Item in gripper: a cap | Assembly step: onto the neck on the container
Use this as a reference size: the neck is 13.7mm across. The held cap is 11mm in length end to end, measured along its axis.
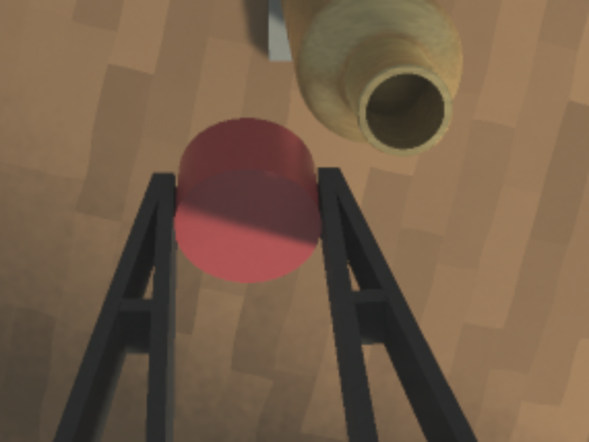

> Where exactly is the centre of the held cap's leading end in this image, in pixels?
[247, 173]

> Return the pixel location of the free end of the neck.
[405, 111]

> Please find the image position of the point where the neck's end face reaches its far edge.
[416, 155]

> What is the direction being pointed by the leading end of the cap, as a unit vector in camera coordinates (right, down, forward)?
[-0.11, -0.43, 0.90]

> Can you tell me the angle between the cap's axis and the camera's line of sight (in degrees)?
36

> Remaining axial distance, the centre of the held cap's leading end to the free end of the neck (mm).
11.4 mm

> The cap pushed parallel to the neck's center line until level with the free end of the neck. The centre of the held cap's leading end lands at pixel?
[246, 144]

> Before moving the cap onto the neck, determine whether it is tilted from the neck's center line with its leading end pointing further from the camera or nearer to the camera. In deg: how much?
14° nearer

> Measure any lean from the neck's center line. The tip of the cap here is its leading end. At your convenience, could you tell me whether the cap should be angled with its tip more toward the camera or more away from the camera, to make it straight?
Away
